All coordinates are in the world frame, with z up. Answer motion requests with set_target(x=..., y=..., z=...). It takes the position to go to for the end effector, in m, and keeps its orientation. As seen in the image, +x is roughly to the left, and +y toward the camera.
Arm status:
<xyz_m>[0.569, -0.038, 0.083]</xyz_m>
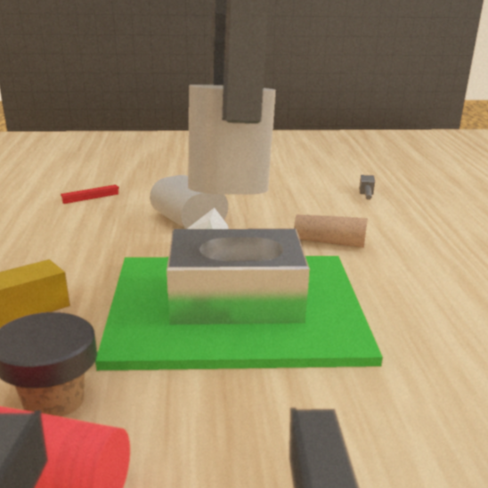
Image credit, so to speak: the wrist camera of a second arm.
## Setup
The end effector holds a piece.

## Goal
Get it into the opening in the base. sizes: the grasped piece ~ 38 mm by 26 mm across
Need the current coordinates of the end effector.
[0.569, -0.038, 0.083]
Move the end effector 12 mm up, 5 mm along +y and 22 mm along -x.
set_target(x=0.547, y=-0.033, z=0.095)
